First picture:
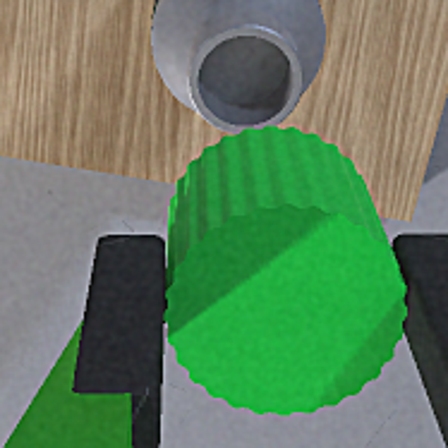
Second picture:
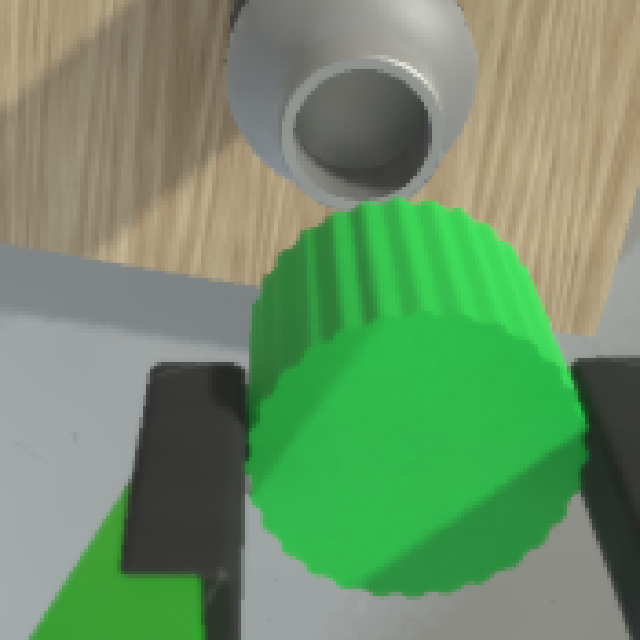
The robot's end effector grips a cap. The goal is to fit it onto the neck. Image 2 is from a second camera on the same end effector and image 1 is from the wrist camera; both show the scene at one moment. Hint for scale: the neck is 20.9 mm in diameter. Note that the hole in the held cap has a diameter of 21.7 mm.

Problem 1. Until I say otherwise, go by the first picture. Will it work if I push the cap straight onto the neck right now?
Yes. It's lined up and straight, so guide it straight on.
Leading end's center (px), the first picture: x=269, y=219
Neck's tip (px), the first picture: x=245, y=81
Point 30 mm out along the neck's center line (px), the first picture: x=257, y=149
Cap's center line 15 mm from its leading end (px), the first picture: x=280, y=282
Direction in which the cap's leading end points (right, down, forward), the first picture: [-0.01, -0.32, 0.95]
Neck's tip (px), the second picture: x=362, y=136
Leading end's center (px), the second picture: x=395, y=333
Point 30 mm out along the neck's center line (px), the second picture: x=379, y=232
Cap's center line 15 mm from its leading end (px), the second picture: x=410, y=421
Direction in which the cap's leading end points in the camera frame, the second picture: [-0.01, -0.32, 0.95]
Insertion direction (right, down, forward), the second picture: [-0.01, -0.32, 0.95]
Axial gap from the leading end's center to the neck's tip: 5.24 cm
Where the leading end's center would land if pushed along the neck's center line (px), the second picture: x=362, y=136
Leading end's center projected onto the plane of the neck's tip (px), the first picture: x=245, y=81
